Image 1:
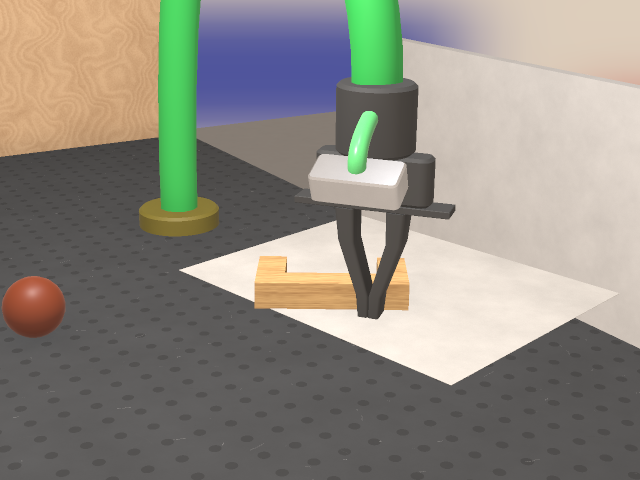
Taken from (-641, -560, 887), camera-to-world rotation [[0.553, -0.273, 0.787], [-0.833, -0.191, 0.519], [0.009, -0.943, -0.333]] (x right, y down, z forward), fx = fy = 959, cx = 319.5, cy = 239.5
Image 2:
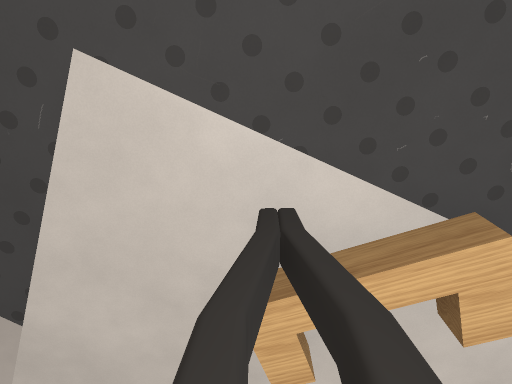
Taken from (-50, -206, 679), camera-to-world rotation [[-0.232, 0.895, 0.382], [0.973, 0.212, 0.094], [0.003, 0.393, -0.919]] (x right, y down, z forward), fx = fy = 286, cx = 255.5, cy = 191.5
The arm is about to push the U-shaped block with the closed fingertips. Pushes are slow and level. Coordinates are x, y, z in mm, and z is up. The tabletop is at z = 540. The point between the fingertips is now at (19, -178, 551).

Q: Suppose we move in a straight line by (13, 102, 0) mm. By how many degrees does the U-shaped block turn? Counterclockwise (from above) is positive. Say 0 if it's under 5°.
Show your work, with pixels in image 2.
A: The push goes from (277, 226) to (445, 282).
In image 2, it goes mostly right.
The center of mass is at (365, 296).
The push's line passes above the center of mass.
Pushing right, above the center of mass, turns it clockwise.
Answer: -24

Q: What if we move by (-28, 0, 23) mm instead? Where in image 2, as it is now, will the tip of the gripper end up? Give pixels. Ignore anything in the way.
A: (299, 197)

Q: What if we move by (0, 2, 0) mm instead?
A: (281, 227)

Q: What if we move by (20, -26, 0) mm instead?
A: (220, 249)
